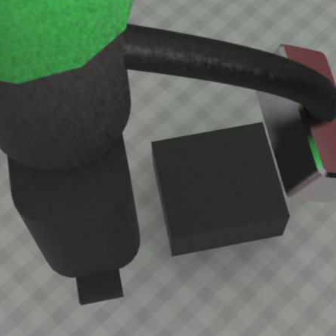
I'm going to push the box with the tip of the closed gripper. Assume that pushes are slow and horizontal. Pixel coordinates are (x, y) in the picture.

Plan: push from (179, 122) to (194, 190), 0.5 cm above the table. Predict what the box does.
It slides, and turns counterclockwise by about 15° (seen from above).
